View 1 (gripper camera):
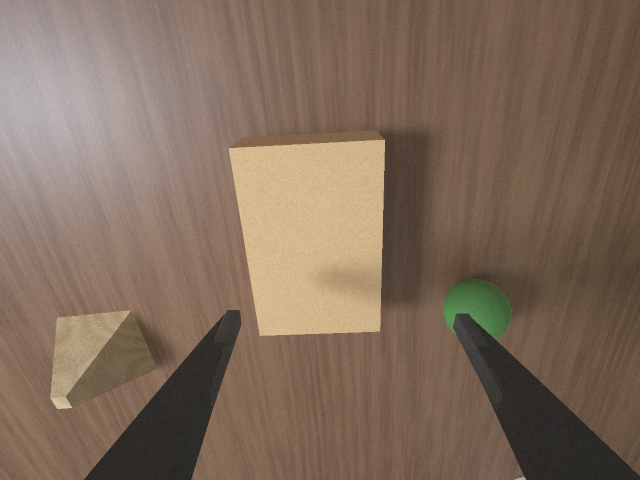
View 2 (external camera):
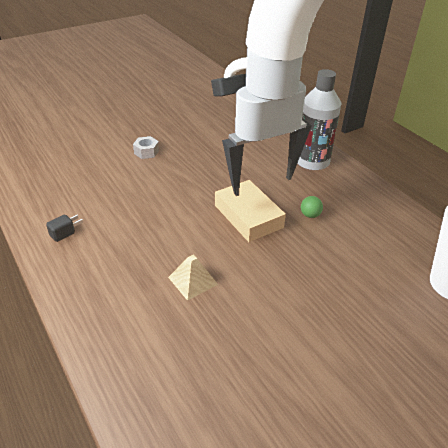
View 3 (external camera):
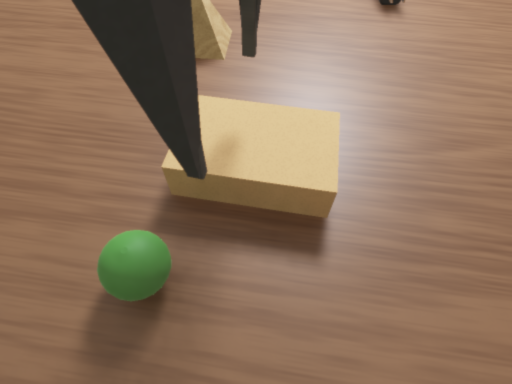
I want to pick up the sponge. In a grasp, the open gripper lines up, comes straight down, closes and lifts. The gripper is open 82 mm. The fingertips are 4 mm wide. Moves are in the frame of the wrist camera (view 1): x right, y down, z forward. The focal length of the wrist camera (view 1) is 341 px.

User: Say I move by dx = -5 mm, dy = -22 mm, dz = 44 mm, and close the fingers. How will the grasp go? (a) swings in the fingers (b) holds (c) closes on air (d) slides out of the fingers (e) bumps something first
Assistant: b

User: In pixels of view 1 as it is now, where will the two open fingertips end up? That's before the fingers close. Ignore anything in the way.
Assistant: (250, 255) and (409, 257)

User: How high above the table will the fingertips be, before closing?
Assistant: 12 mm

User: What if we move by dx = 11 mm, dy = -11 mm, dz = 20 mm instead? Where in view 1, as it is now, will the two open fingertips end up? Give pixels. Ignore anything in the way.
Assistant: (275, 283) and (461, 286)

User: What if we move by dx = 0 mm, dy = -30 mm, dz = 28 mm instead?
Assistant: (255, 240) and (429, 242)

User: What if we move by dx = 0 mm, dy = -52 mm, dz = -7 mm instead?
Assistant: (236, 180) and (461, 183)

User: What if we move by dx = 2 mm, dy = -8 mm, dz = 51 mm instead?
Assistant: (266, 280) and (419, 282)
